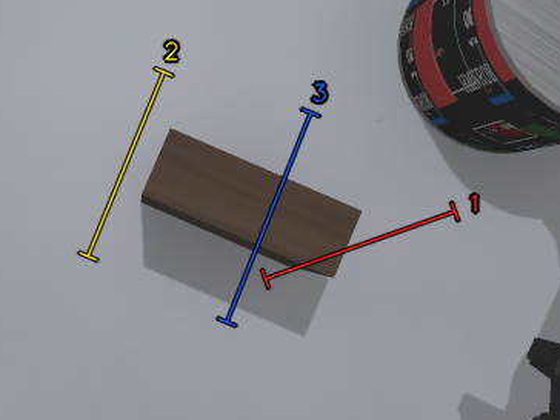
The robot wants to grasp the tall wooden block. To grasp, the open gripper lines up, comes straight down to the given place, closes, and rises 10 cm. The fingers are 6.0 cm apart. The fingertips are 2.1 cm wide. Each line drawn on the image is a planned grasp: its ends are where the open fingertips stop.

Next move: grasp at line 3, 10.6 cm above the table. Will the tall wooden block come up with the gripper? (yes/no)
no
